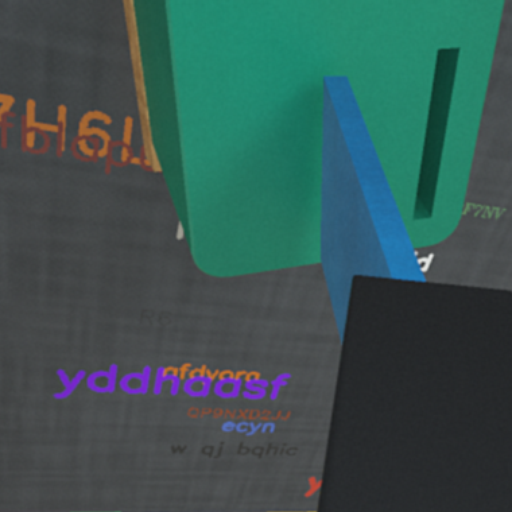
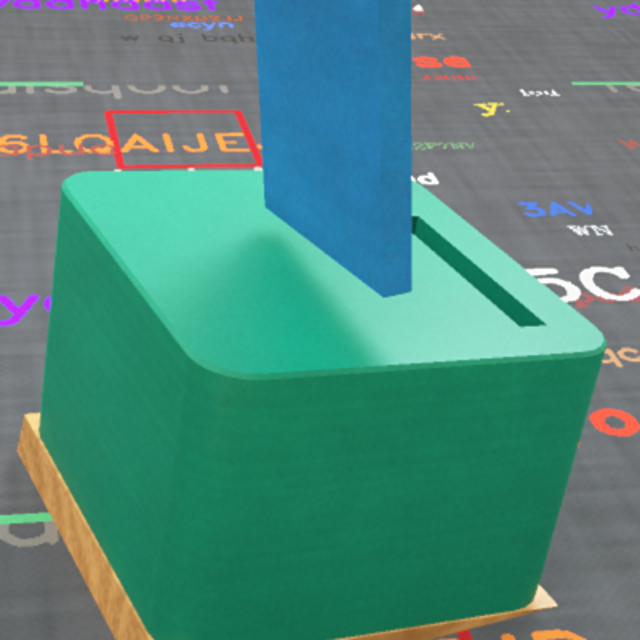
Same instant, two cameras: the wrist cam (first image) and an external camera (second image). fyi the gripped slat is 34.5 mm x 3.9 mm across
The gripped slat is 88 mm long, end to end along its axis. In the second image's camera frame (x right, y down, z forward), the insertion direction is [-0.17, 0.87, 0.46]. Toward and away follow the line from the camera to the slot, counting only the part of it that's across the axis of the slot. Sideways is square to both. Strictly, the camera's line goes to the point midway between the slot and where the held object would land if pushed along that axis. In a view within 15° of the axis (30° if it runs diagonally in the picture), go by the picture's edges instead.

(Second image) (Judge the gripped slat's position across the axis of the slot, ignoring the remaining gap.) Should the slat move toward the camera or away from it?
away
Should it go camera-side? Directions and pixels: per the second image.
No.
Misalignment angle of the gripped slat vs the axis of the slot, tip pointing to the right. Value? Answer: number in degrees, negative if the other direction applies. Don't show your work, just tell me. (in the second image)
+11.3
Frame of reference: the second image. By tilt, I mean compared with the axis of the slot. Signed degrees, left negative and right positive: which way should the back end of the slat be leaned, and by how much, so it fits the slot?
+11.3°
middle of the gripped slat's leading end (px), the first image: x=332, y=174
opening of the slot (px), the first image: x=434, y=141
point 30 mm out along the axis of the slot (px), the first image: x=502, y=238
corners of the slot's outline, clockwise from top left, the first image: x=437, y=49, x=460, y=47, x=431, y=217, x=412, y=220
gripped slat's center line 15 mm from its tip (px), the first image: x=345, y=218
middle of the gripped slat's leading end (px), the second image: x=333, y=247
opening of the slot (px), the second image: x=465, y=267
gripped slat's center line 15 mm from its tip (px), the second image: x=330, y=132
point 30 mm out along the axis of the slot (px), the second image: x=515, y=50
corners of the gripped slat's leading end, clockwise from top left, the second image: x=264, y=208, x=291, y=203, x=412, y=292, x=382, y=299
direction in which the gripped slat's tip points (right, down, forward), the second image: [0.03, 0.89, 0.46]
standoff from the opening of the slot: 0.0042 m
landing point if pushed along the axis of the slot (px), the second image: x=327, y=278
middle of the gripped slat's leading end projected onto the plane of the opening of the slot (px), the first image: x=325, y=161
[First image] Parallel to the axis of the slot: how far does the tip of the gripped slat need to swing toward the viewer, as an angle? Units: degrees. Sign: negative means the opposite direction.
+10.1
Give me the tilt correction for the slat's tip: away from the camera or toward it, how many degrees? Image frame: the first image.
Toward the camera, 10.1°
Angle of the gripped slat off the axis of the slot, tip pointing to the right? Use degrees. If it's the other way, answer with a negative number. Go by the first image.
+5.3
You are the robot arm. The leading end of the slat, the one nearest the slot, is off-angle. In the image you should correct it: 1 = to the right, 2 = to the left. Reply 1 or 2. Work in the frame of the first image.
2
